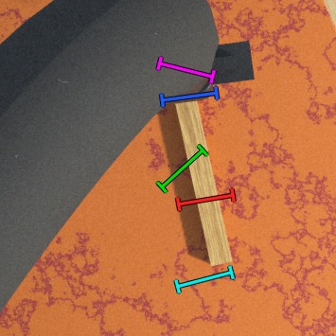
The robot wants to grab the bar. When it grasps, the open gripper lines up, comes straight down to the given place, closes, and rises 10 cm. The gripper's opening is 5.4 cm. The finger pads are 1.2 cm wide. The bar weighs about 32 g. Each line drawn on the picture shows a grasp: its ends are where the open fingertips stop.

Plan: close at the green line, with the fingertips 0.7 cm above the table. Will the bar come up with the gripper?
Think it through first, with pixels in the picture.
Open fingertips: (161, 187) and (202, 150)
Way in: a finger hits the bar at (207, 150).
Answer: No.
